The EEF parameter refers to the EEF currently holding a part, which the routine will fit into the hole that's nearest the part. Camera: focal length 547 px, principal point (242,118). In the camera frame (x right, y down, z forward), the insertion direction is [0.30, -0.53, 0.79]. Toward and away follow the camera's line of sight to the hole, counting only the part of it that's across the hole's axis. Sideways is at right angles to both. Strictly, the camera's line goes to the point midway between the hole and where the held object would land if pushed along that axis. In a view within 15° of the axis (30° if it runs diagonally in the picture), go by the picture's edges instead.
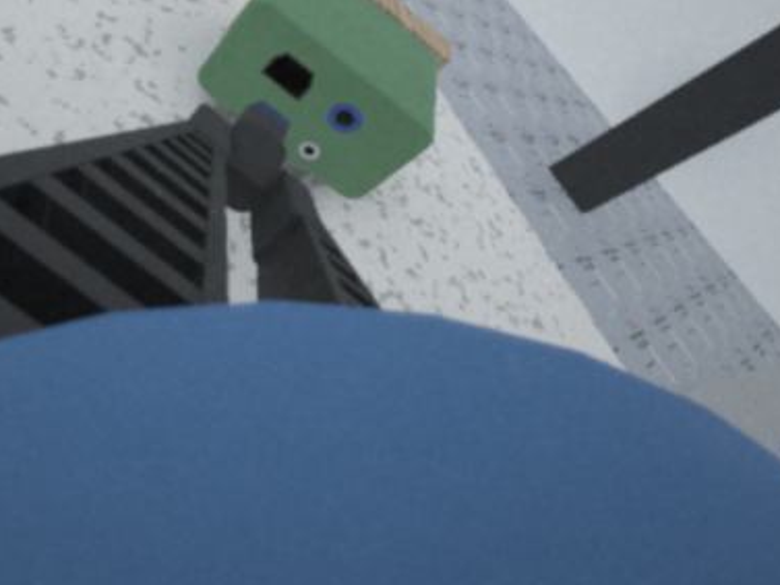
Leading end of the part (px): (266,121)
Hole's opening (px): (290,75)
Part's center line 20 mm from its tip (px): (247,159)
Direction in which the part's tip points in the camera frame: [0.30, -0.53, 0.79]
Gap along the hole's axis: 29.6 mm
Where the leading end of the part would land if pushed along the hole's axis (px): (289,75)
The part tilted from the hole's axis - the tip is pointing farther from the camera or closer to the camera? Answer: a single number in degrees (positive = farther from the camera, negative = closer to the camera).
0
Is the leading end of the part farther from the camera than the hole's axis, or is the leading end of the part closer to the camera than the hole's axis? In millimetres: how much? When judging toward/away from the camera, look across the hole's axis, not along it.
0.3 mm farther
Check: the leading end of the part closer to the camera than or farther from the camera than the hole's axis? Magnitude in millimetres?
0.3 mm farther
